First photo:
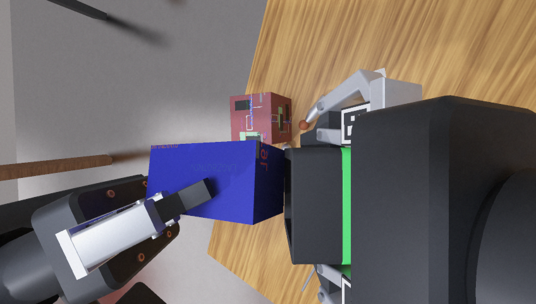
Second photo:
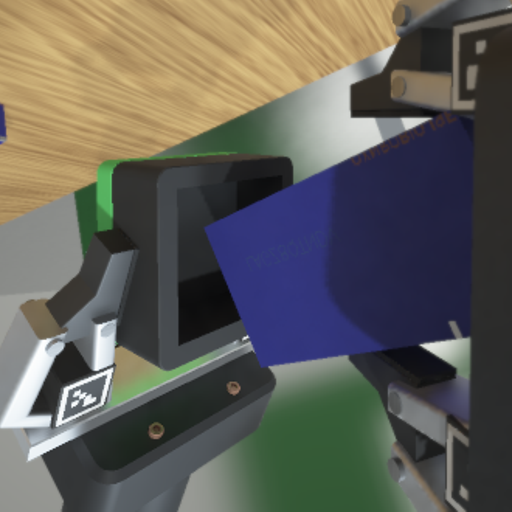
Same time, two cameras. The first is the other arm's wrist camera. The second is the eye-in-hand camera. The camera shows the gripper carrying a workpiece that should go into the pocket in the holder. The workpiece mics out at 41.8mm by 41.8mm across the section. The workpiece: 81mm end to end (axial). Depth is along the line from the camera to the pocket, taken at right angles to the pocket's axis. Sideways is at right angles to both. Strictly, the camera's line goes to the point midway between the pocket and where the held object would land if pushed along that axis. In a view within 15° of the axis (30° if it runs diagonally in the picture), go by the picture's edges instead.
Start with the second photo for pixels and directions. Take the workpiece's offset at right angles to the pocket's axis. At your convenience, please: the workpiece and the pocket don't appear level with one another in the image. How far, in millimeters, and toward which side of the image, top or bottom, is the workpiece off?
Toward the bottom, 1.8 mm
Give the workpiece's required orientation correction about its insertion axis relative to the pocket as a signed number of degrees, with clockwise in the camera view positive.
8°
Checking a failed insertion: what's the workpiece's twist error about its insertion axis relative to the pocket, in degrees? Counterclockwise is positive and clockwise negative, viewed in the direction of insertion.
8°
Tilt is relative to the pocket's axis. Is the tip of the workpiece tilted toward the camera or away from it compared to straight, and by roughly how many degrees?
Away from the camera, 11°
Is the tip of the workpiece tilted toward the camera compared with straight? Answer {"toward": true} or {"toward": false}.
{"toward": false}
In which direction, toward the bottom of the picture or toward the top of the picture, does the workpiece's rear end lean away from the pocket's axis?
up
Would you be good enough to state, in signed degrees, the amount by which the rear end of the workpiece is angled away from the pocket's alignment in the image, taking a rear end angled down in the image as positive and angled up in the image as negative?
-22°
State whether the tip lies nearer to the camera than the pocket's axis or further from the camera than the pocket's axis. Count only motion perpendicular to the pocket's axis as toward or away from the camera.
further
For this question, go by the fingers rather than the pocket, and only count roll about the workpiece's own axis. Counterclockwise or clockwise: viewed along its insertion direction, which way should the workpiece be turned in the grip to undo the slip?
It should be turned clockwise in the grip.
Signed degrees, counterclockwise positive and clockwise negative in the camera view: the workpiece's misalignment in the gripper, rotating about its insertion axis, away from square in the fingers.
8°
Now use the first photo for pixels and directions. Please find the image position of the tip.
[271, 181]
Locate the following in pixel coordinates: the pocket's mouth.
[287, 194]
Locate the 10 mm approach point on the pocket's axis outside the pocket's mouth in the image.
[271, 194]
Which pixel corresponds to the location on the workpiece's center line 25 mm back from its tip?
[236, 179]
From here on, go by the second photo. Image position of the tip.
[277, 269]
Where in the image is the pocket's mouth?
[235, 252]
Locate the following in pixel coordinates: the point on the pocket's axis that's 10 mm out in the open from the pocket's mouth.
[258, 258]
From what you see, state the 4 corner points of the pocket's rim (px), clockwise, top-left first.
[177, 188], [282, 175], [282, 302], [178, 346]
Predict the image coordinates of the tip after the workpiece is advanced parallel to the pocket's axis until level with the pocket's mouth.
[256, 263]
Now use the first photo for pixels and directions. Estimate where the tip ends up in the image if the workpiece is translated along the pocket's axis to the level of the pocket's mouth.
[288, 181]
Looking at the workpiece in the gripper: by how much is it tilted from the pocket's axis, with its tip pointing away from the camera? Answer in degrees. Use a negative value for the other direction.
-24
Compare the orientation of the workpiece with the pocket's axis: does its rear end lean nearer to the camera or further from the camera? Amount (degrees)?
24° further
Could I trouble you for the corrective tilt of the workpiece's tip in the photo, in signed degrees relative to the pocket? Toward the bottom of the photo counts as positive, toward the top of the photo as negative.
-3°
